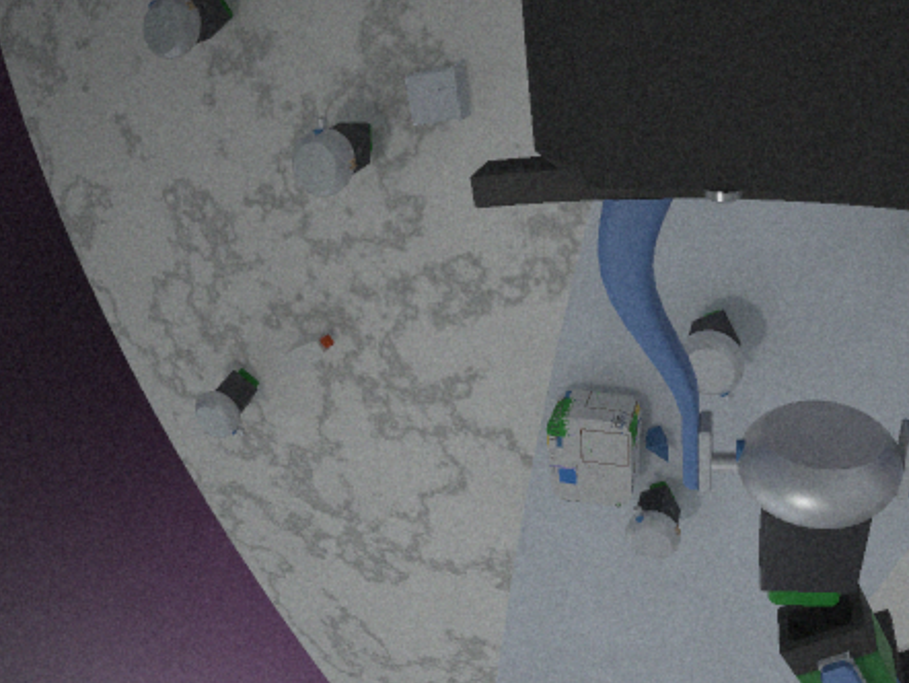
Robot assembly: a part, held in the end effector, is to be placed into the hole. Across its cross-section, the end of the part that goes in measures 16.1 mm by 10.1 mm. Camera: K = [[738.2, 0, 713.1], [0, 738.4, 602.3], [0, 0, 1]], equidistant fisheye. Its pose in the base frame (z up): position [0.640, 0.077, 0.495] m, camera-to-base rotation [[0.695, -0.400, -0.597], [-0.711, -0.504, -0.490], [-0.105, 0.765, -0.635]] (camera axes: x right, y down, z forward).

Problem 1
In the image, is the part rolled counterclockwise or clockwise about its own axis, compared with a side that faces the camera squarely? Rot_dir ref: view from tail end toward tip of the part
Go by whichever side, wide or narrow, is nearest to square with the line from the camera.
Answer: Counterclockwise
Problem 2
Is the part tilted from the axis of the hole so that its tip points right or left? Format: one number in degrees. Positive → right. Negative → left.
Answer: -26
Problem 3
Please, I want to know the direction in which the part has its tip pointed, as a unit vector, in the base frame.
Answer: [-0.72, -0.70, 0.03]
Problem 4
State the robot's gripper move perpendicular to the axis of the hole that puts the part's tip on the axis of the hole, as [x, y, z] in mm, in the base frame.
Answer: [0.0, 0.0, 0.0]
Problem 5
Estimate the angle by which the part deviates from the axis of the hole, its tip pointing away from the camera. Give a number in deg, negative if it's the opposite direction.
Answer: 12
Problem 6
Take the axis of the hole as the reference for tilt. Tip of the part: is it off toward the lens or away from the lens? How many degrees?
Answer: Away from the lens, 12°
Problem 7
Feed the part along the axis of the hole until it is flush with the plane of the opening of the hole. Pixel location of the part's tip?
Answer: [819, 616]
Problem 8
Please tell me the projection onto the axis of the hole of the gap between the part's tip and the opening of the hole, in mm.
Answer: 10
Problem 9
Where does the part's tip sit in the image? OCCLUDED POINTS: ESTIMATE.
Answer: [802, 589]
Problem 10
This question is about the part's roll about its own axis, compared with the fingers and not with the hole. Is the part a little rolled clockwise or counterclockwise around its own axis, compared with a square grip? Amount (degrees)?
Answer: 0°
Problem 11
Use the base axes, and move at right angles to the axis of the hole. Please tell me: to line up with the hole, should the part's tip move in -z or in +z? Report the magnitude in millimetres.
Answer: 0 mm
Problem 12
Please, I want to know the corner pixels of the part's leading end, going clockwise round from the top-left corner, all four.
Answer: [768, 573], [833, 575], [837, 606], [770, 604]
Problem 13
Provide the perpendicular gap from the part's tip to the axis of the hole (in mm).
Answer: 0
